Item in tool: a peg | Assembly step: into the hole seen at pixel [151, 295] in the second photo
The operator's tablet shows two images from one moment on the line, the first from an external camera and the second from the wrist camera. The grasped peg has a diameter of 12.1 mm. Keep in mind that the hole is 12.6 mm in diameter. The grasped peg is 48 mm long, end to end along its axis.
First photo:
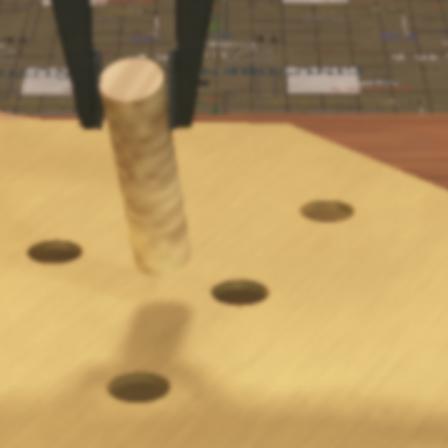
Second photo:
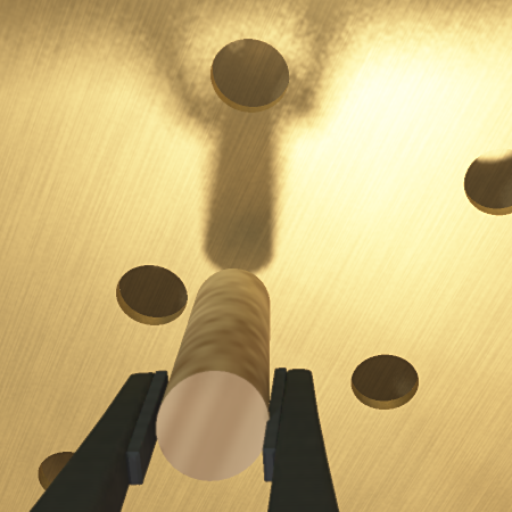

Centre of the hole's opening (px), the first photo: (240, 292)
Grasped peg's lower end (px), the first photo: (162, 256)
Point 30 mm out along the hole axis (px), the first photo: (240, 160)
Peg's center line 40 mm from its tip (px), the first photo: (136, 110)
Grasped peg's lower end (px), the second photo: (232, 305)
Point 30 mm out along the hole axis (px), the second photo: (106, 416)
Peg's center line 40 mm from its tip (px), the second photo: (217, 399)
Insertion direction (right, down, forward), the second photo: [-0.01, -0.36, 0.93]
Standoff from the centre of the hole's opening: 11.0 mm
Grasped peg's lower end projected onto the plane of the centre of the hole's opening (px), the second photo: (241, 268)
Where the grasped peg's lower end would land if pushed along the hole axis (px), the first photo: (163, 303)

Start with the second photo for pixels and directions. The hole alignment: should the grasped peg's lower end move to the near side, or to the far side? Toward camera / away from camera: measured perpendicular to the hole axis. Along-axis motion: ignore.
Far side

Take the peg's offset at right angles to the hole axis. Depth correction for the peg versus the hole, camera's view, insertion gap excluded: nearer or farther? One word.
farther

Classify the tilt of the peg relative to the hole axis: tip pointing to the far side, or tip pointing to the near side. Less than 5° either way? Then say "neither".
Far side

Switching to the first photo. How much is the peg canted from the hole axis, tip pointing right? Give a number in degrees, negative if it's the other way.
6
